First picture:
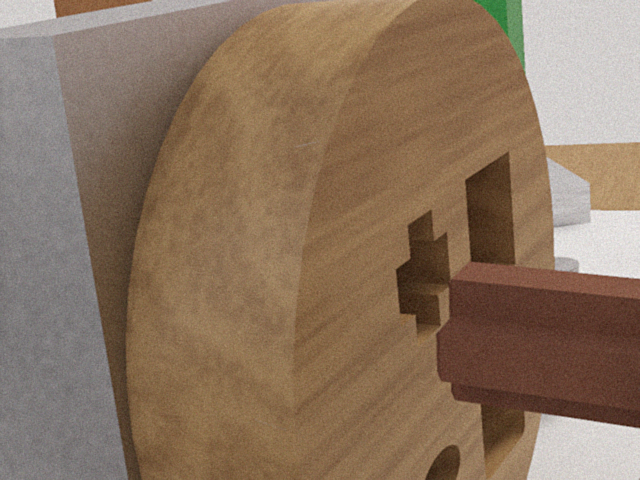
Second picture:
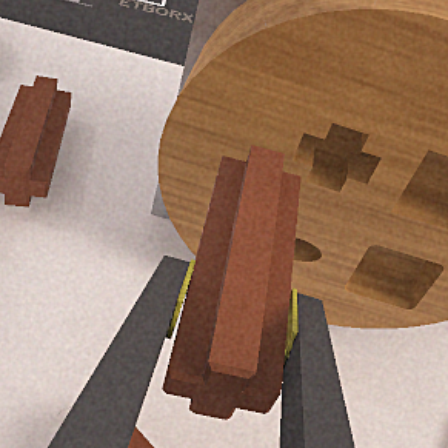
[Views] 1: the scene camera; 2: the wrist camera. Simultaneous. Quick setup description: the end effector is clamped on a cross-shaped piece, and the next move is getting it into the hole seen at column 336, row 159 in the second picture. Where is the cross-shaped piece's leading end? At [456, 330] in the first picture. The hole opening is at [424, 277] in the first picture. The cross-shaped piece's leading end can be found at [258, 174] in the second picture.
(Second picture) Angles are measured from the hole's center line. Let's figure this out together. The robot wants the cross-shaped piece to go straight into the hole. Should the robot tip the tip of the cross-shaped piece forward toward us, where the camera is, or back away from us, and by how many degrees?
Back away from us, 4 degrees.
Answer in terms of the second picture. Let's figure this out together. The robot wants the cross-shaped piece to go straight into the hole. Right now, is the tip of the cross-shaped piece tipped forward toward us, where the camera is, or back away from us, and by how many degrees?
Forward toward us, 4 degrees.
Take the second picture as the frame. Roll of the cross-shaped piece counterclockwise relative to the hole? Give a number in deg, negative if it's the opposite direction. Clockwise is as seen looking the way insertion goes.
1
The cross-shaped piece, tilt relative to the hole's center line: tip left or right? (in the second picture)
Left
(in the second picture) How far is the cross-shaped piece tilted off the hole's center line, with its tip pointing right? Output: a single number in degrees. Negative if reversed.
-2
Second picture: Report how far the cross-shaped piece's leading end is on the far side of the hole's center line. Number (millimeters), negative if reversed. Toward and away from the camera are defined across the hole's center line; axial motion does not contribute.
-2.9
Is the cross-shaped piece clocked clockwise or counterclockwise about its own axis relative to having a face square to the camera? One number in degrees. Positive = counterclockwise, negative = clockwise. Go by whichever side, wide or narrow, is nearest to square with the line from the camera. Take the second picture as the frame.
-7
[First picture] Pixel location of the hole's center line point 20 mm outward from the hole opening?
[521, 283]
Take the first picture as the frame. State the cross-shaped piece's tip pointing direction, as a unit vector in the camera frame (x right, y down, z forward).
[-0.90, -0.09, 0.42]
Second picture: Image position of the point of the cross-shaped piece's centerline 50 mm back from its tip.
[229, 340]
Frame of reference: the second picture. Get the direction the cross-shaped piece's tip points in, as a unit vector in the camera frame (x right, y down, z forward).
[0.08, -0.64, 0.76]
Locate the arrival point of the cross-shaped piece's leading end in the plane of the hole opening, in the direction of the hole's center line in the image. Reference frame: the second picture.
[266, 140]
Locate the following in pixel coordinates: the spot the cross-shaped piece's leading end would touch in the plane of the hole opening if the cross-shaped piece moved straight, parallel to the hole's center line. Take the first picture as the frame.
[376, 322]
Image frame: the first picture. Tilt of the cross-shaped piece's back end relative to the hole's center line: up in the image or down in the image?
Down
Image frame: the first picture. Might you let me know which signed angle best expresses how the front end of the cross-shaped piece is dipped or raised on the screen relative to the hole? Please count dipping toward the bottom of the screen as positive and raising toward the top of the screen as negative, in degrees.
-2°
